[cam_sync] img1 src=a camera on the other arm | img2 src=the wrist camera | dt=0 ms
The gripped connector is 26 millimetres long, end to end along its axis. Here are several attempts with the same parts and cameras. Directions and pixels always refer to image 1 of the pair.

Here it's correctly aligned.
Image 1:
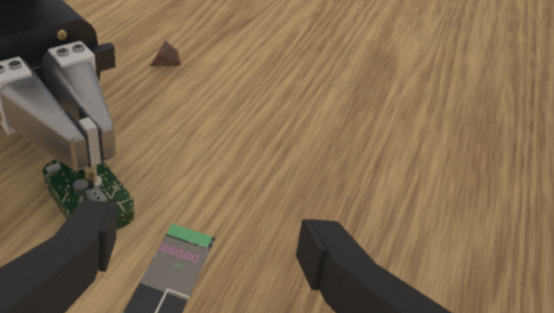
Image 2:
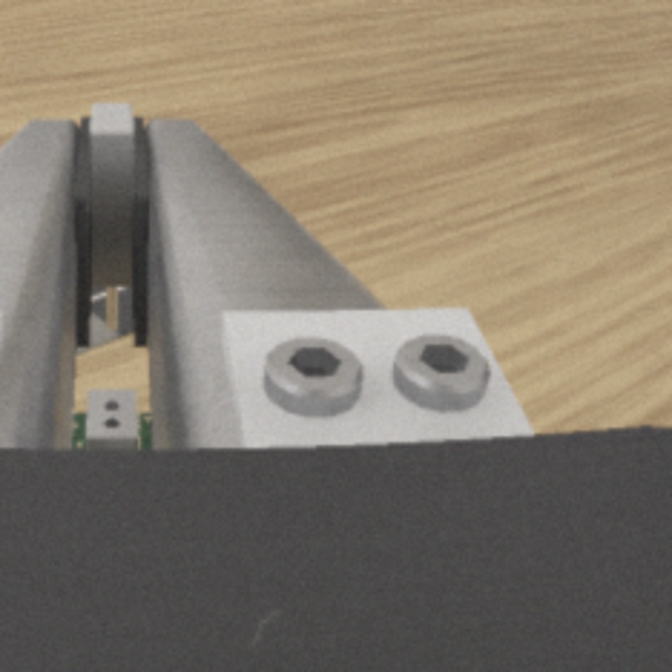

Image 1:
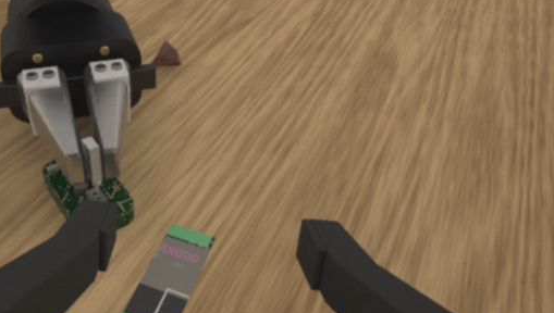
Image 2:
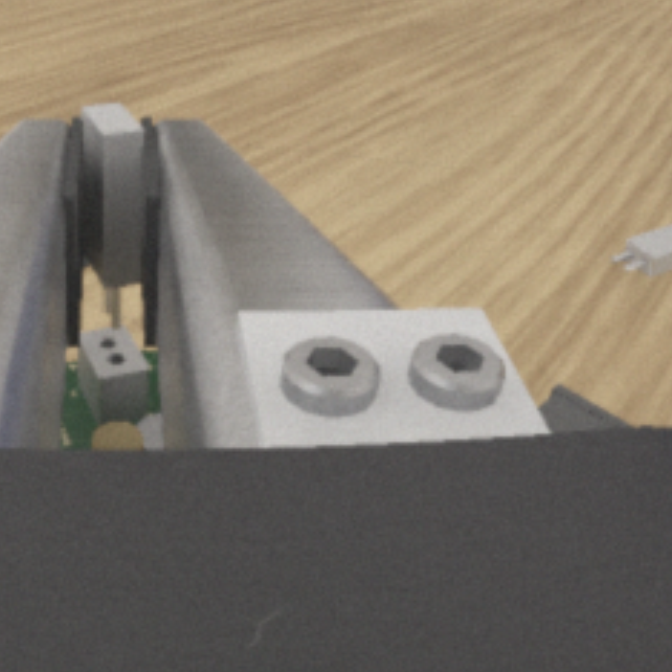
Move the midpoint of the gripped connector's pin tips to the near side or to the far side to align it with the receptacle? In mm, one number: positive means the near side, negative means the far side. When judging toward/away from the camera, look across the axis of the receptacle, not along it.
0
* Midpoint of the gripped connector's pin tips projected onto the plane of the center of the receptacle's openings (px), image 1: (96, 195)
